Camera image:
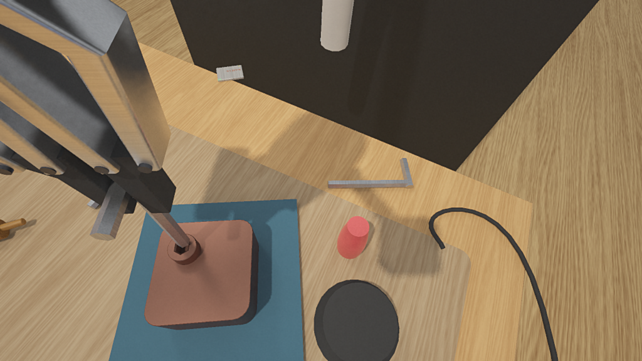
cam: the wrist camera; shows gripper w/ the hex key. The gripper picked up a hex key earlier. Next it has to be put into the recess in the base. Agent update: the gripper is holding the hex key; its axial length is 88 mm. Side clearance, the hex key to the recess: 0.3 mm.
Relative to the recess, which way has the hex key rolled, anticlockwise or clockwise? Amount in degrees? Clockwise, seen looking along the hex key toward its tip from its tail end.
2 degrees clockwise
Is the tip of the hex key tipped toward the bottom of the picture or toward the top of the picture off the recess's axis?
Down
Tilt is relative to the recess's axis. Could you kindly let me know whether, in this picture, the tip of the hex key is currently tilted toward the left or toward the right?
The tip is tilted toward the left.
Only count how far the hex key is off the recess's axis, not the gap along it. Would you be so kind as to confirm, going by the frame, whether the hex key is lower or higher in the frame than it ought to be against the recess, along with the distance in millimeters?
Higher, 2.8 mm
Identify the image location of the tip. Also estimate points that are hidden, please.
(184, 242)
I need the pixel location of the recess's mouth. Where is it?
(181, 246)
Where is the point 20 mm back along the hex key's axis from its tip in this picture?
(174, 230)
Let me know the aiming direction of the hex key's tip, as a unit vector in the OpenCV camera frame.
[-0.09, 0.54, 0.84]
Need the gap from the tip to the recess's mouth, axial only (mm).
1.7
